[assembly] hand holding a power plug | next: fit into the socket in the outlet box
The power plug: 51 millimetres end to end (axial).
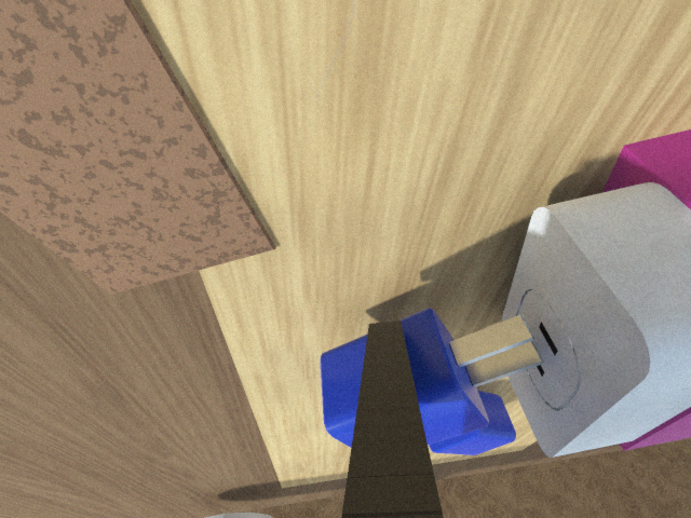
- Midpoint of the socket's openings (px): [541, 350]
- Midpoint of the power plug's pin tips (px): [533, 339]
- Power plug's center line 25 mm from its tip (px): [436, 375]
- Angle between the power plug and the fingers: 84°
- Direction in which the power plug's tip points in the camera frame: [0.86, -0.43, -0.28]
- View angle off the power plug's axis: 87°
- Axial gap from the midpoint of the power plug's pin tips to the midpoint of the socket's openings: 2.4 mm
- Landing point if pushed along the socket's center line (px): [543, 337]
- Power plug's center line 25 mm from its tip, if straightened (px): [430, 361]
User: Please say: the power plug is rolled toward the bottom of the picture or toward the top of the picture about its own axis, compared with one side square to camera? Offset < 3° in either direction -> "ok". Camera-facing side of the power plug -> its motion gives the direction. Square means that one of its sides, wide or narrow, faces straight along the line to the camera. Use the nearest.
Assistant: Up
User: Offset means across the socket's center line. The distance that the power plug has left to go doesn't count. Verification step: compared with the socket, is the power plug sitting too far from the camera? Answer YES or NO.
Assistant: NO
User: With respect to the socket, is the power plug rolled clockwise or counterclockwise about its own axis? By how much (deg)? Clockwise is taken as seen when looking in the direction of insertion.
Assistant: 7° counterclockwise
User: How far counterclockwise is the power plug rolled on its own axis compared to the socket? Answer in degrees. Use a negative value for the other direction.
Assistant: 7
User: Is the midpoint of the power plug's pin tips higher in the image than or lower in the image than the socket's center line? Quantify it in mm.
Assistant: 2.9 mm higher
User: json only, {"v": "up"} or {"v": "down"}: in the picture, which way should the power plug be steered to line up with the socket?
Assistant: {"v": "down"}
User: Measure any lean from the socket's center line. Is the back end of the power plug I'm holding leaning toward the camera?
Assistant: No.
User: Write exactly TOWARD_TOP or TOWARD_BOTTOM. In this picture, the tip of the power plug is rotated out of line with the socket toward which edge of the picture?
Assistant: TOWARD_TOP
